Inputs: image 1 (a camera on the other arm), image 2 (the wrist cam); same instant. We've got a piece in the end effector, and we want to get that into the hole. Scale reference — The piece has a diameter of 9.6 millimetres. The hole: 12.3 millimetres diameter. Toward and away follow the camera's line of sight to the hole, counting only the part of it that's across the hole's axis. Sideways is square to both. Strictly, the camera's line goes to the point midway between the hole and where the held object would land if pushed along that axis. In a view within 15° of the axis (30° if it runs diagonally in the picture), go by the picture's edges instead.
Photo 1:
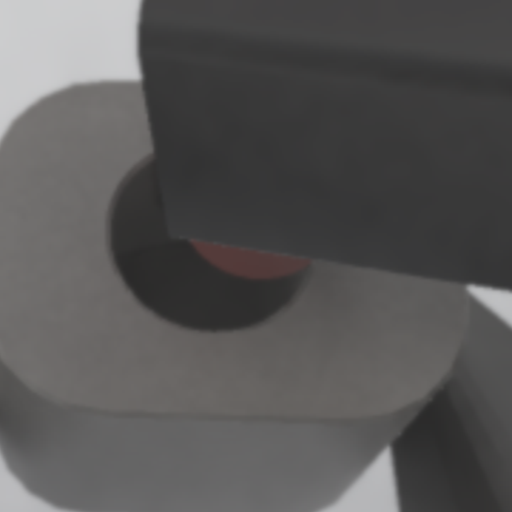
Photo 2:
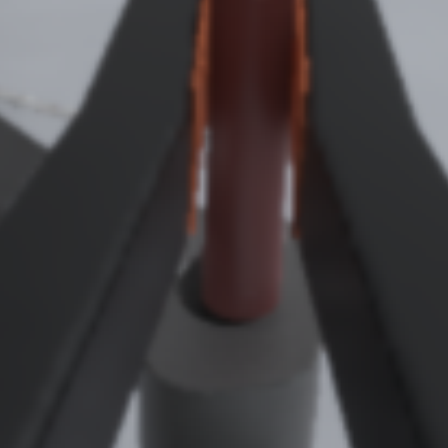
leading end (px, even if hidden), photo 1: (259, 208)
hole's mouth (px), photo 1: (211, 234)
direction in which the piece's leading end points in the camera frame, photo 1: [0.14, 0.47, 0.87]
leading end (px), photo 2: (241, 296)
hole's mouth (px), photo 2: (227, 284)
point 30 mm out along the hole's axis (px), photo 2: (234, 95)
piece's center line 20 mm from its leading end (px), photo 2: (246, 157)
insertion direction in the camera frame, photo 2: [-0.03, 0.86, 0.52]
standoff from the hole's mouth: 1.0 mm
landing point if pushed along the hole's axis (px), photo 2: (241, 302)
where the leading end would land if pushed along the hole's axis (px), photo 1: (257, 214)

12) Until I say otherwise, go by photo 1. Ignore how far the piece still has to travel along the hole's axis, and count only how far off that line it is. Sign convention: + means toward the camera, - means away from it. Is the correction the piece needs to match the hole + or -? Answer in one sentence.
The correction is +.

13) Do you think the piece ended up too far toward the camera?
No

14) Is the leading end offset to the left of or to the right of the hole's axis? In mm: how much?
2.3 mm right

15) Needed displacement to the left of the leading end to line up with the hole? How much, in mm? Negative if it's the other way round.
2.3

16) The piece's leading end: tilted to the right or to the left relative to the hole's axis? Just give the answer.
right

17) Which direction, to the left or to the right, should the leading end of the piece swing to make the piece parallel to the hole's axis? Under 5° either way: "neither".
left

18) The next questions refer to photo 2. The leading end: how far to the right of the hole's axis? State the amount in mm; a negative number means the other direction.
1.7
